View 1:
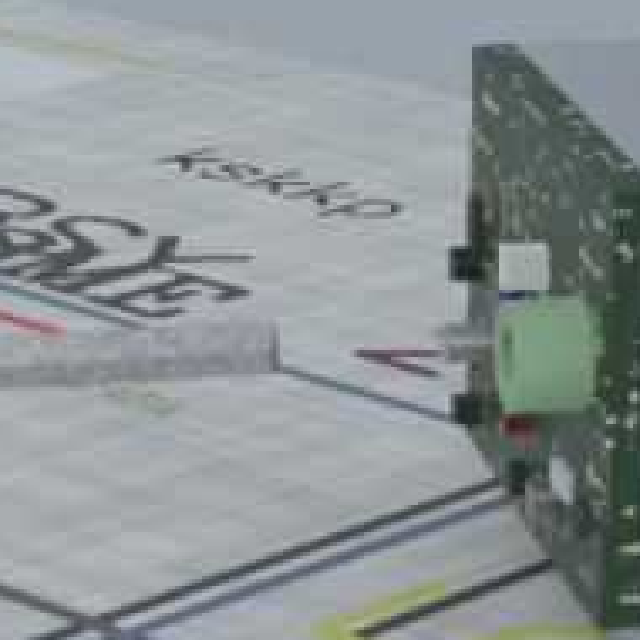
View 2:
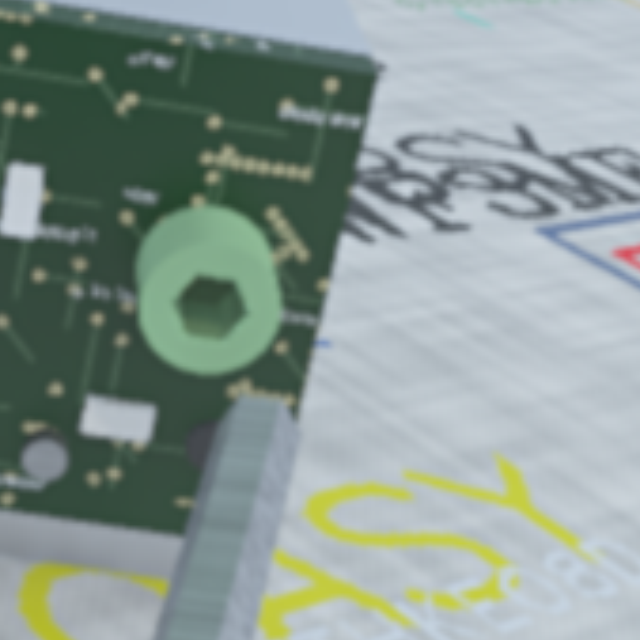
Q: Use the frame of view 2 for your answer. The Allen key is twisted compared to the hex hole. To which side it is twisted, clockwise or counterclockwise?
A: Counterclockwise
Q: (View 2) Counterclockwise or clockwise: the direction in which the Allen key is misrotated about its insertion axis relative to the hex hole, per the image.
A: counterclockwise
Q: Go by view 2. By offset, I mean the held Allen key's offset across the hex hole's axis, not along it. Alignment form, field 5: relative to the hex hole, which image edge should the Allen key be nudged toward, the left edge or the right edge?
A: Left edge
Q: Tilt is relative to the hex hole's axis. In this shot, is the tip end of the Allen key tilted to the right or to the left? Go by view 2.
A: It's tilted to the right.
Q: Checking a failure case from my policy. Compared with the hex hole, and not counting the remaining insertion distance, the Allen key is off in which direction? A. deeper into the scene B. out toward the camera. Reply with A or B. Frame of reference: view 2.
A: B
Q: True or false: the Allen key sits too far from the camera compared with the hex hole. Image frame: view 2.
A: False
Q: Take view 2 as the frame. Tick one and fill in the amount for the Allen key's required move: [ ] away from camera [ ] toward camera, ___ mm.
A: Away from camera, 2.2 mm
